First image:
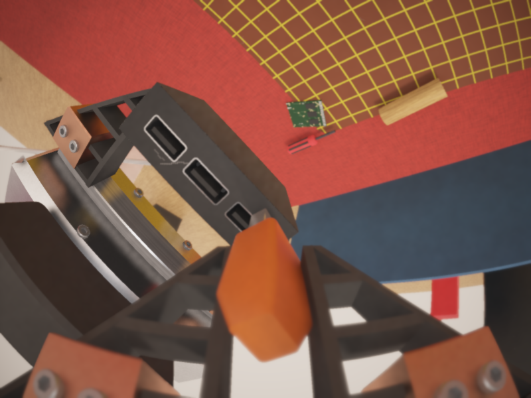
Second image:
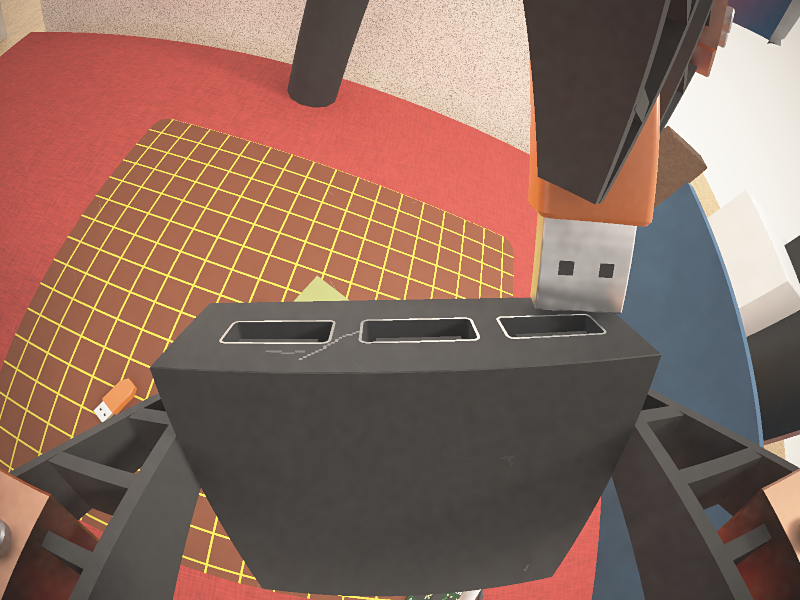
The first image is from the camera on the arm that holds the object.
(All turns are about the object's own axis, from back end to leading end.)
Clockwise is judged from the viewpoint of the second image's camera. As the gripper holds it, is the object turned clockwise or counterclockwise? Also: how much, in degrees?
29° counterclockwise
